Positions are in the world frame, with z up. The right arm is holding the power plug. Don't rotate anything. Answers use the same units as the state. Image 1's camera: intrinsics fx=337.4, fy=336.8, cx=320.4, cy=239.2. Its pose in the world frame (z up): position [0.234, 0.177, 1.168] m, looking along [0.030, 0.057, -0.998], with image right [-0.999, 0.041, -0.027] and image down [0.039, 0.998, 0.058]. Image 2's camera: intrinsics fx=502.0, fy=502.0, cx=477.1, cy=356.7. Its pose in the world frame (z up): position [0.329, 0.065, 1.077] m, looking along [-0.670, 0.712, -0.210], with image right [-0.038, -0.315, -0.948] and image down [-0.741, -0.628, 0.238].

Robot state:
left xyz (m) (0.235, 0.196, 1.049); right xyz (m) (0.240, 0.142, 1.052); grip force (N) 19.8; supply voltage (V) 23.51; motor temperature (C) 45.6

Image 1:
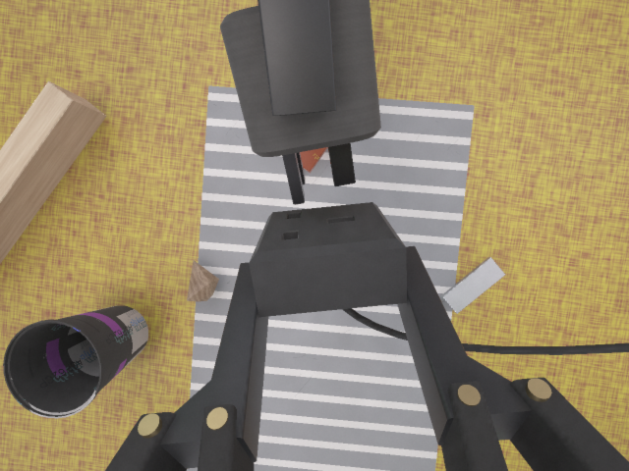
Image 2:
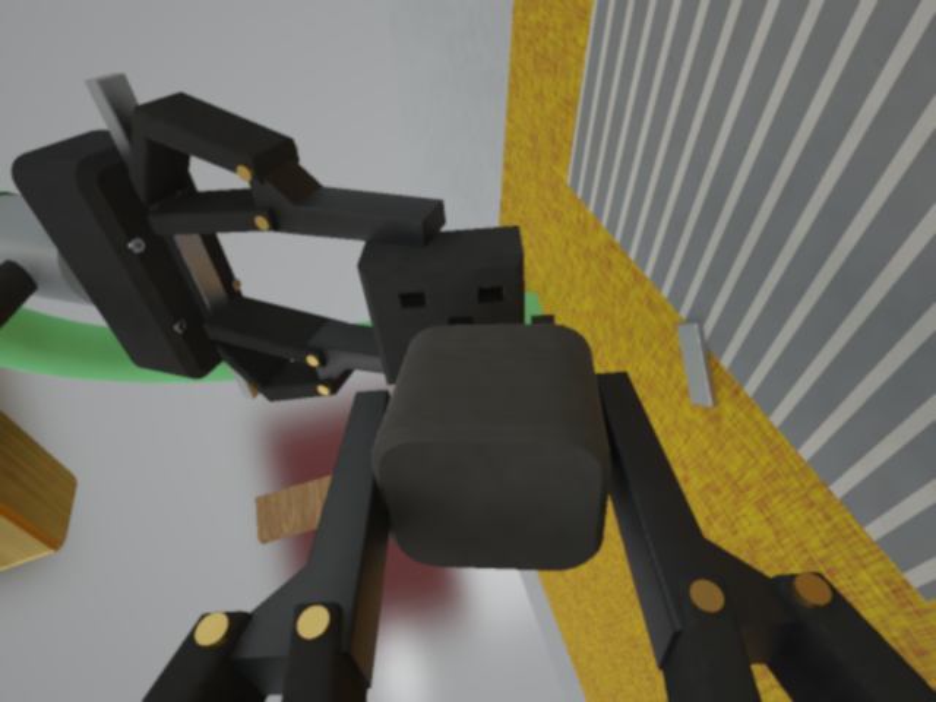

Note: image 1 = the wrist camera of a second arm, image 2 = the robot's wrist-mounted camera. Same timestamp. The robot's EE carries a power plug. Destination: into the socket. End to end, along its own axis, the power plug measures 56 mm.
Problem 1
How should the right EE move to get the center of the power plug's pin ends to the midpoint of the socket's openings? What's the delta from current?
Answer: (0.002, 0.013, 0.010)
